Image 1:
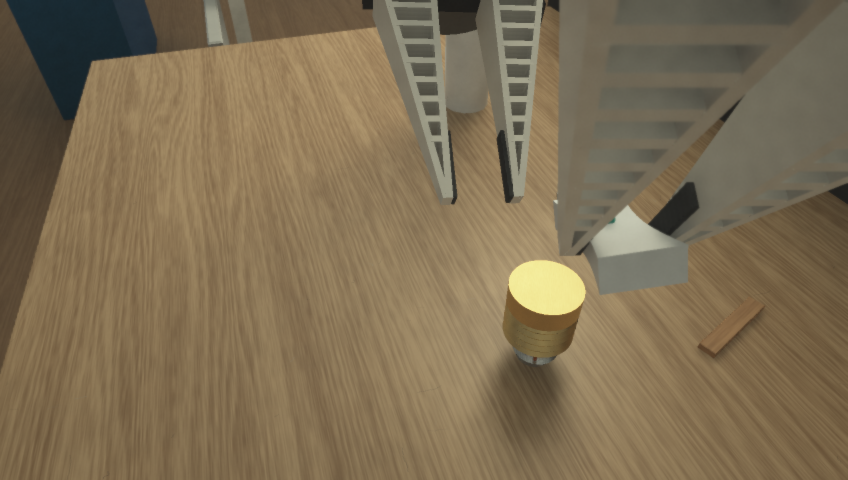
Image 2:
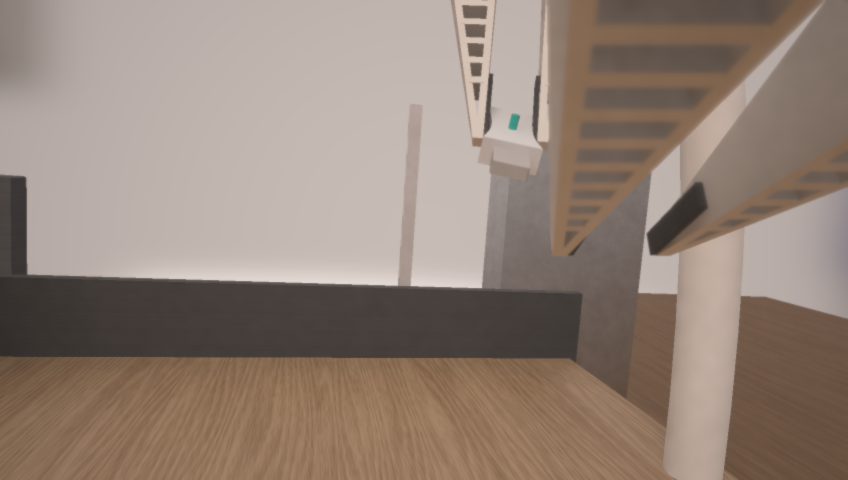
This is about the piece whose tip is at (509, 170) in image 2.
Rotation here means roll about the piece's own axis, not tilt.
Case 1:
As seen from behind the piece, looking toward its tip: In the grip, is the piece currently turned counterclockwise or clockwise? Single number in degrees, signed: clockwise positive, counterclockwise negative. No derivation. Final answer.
-9
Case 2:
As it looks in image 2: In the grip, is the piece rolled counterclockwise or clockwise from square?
Clockwise
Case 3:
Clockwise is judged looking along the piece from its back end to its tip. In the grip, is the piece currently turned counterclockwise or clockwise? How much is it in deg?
Counterclockwise, 9 deg
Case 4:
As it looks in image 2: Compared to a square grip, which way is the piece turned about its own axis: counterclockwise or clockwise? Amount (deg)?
Clockwise, 9 deg
